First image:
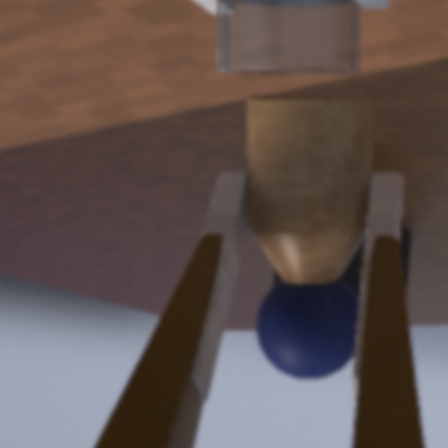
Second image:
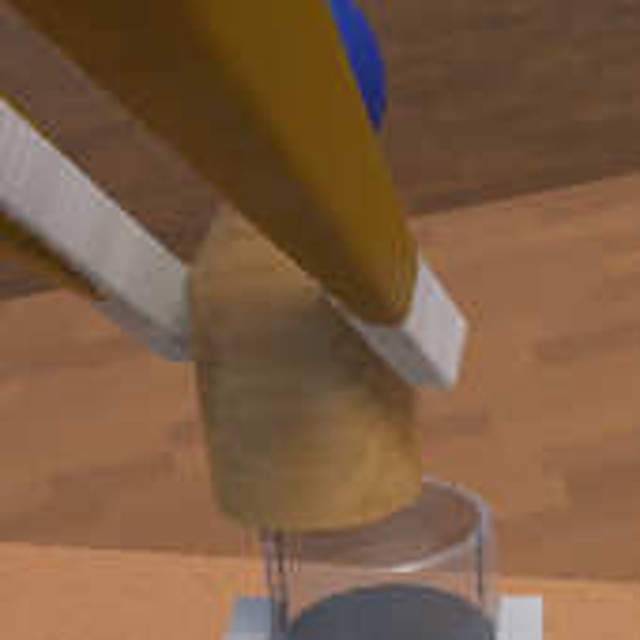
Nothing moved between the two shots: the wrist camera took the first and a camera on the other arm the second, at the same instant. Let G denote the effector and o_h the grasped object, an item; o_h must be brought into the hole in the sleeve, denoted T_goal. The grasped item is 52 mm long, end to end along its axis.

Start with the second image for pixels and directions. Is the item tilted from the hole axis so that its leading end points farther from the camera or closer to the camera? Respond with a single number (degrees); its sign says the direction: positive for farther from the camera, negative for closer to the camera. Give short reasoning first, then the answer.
If it were straight, the item would be seen about 67° from end-on
It's seen about 67° from end-on
Its back end leans 67 - 67 = 0°
=> 0
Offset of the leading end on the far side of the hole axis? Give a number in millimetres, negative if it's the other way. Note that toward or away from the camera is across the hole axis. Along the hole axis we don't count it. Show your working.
The second image: leading end at [318, 492], hole at [378, 519]
The first image: leading end at [310, 97], hole at [289, 72]
Let g be the gap along the axis, d the offset away from the second image's camera, and s the offset to the right in the second image
s ≈ -6.2 mm
In the second image it looks 3.3 mm out along the axis: 0.91 g + 0.41 d + 0.01 s = 3.3
In the first image it looks 3.8 mm across the axis (right is positive): 0.6 d - 0.8 s = 3.8
Solving: g = 4.6 mm, d = -1.9 mm
=> -1.9
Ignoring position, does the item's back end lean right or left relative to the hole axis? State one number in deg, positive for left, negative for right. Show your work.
Leading end at [318, 492]
20 mm back along its center line: [301, 311]
If it were straight, that would be at [300, 311]
The difference has a component of 0.3 px right
At about 10.03 px/mm, that's 0.3 / 10.03 = 0.0 mm
Its back end leans asin(0.0 / 20) = 0° that way
=> 0
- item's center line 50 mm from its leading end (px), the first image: [311, 367]
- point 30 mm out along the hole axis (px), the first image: [290, 231]
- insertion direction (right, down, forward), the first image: [0.01, -1.00, -0.08]
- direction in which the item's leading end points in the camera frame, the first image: [0.01, -1.00, -0.08]
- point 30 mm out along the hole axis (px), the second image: [358, 251]
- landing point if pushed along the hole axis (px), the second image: [322, 530]
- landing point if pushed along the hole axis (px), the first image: [310, 71]
